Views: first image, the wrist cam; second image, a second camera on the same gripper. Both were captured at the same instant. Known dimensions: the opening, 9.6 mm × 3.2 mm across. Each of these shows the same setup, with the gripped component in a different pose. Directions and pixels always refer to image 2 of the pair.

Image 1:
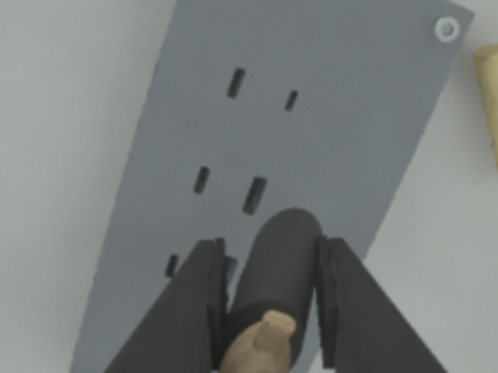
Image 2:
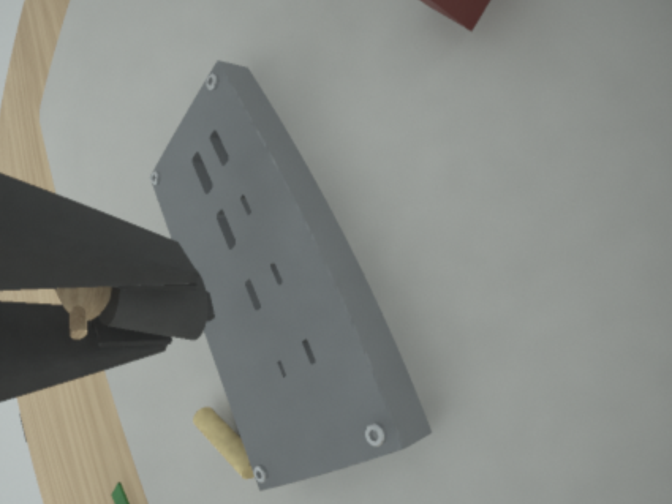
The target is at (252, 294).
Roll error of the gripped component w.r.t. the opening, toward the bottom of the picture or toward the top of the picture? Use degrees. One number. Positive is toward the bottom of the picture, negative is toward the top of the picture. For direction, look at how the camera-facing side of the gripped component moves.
-2
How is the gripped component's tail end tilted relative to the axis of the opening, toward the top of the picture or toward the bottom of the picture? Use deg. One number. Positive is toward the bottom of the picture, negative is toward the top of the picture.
-15
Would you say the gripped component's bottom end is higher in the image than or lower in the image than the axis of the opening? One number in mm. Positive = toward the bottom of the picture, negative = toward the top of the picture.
2.1
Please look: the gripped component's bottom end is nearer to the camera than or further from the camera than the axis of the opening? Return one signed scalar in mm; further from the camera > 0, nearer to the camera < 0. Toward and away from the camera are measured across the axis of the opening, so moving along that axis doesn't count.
7.9
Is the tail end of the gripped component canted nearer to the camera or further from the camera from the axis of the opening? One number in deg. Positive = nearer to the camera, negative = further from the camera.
6
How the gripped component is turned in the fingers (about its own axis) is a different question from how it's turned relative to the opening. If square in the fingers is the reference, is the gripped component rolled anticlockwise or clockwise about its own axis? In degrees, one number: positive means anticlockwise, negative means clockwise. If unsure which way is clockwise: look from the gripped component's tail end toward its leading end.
-19
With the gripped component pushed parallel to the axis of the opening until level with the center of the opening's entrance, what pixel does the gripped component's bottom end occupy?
(237, 303)

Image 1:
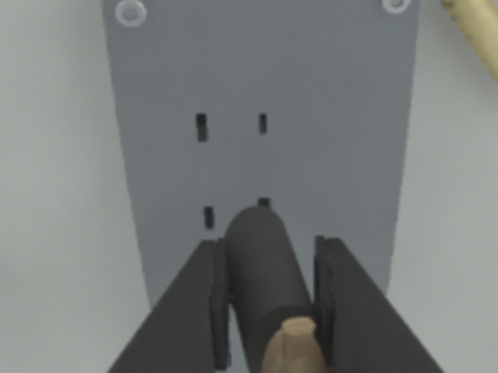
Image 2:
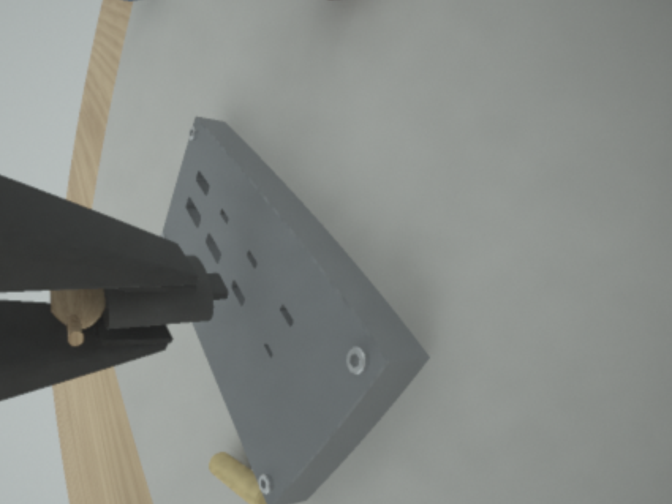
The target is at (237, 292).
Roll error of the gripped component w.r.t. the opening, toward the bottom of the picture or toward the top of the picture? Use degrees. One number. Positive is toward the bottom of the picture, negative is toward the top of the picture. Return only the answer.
0
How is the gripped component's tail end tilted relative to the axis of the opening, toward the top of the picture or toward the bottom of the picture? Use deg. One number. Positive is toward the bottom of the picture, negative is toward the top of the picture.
5
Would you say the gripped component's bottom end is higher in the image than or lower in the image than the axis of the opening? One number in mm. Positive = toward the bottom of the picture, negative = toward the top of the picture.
-1.9
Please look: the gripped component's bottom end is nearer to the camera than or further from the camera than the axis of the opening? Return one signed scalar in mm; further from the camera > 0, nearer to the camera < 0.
-3.8
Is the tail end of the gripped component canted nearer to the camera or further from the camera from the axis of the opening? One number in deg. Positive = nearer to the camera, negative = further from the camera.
-4
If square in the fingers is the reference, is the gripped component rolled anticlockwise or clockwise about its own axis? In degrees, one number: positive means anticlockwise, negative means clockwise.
0
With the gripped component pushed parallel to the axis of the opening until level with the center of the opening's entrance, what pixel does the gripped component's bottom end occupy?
(244, 286)

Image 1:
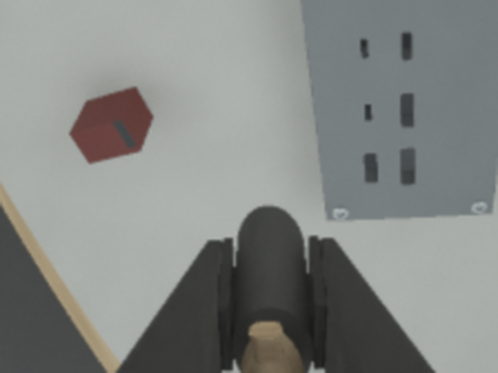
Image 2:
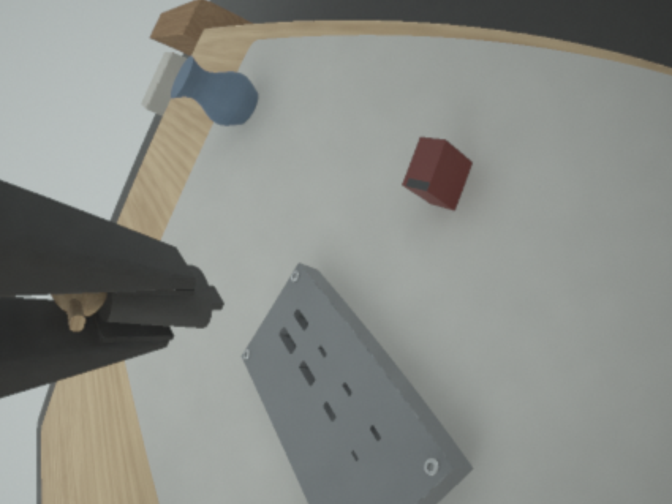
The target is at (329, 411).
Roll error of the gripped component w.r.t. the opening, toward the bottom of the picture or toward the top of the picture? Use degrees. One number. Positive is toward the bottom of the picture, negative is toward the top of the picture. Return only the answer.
3
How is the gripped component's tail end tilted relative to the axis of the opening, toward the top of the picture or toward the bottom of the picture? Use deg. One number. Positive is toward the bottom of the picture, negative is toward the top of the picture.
10
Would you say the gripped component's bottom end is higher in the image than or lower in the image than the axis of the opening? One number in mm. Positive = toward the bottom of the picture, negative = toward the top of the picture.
-28.0
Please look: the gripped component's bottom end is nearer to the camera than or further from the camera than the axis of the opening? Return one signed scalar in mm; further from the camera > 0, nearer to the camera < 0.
-17.4
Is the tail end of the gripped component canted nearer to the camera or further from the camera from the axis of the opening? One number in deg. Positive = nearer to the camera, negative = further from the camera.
2
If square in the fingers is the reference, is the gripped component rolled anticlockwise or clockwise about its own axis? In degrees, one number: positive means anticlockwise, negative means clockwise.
4
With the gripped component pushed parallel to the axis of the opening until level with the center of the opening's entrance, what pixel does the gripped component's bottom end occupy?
(377, 346)

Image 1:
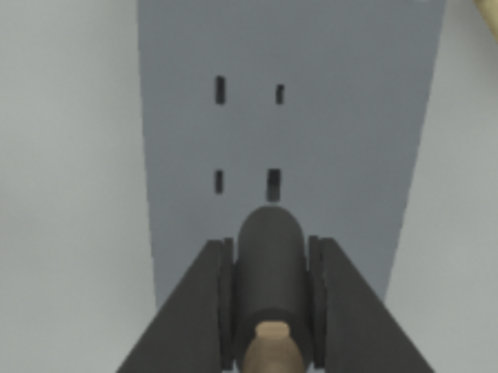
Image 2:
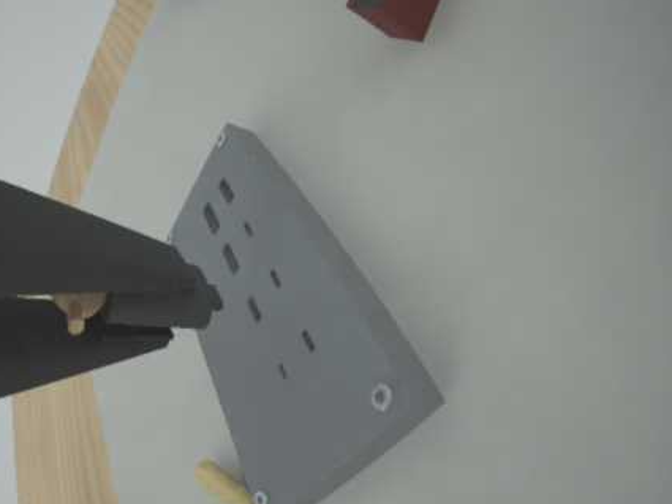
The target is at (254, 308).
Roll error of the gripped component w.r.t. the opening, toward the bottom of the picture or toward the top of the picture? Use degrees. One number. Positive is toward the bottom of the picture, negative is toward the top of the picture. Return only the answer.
-4
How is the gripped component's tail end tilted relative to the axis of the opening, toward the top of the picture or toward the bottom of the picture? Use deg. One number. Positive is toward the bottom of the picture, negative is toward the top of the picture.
3
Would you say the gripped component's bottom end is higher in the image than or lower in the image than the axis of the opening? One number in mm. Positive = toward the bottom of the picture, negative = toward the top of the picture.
-1.4
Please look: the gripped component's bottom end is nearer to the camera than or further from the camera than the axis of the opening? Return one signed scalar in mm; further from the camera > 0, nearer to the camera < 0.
1.8
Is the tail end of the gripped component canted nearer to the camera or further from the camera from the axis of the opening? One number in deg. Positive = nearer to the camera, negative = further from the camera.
-2
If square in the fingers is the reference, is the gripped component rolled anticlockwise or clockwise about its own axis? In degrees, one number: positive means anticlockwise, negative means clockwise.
0
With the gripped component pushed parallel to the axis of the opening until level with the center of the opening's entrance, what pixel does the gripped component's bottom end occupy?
(251, 303)
